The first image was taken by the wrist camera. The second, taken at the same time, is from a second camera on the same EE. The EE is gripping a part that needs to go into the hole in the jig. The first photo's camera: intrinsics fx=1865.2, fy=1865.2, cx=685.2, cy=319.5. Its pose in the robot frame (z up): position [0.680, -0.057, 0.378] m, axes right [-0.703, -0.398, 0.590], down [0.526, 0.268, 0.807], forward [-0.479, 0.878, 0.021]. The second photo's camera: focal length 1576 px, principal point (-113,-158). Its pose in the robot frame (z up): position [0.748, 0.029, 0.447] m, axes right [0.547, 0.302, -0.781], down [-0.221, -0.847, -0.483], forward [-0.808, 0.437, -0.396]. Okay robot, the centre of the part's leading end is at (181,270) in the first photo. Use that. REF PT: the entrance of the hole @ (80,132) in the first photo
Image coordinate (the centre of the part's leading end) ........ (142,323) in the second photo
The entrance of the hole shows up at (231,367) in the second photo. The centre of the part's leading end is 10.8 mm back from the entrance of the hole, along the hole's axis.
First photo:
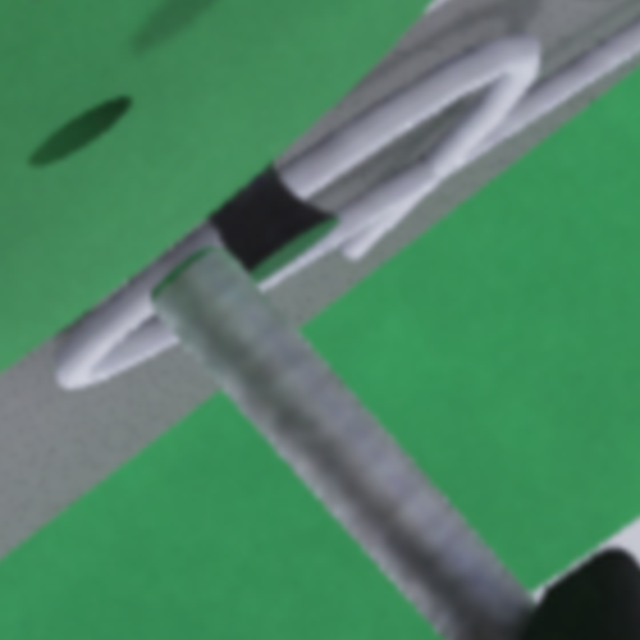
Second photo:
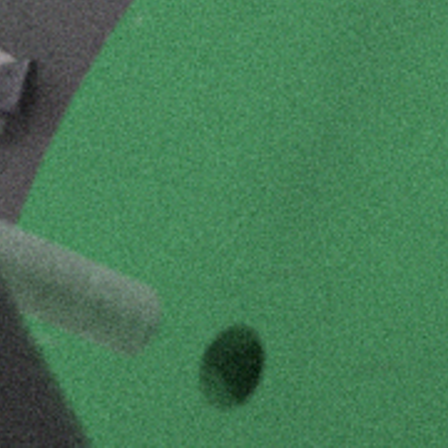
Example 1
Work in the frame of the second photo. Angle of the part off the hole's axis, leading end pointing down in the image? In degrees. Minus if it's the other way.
-3
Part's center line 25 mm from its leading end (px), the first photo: (442,565)
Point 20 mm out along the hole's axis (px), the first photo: (268,387)
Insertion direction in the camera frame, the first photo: [-0.59, -0.81, -0.02]
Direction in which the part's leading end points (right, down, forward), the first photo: [-0.66, -0.75, -0.04]
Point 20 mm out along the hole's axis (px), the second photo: (60,280)
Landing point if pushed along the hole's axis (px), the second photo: (232,368)
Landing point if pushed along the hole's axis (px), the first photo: (79,132)
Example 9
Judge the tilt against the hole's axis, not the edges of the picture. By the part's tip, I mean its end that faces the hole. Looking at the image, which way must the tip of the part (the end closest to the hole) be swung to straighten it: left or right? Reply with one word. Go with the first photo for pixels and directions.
right
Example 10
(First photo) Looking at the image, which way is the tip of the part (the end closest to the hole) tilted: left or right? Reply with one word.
left
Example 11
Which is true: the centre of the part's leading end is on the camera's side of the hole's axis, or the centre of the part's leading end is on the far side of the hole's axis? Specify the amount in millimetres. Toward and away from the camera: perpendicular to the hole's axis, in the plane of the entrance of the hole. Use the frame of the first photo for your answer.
Camera's side, 0.2 mm
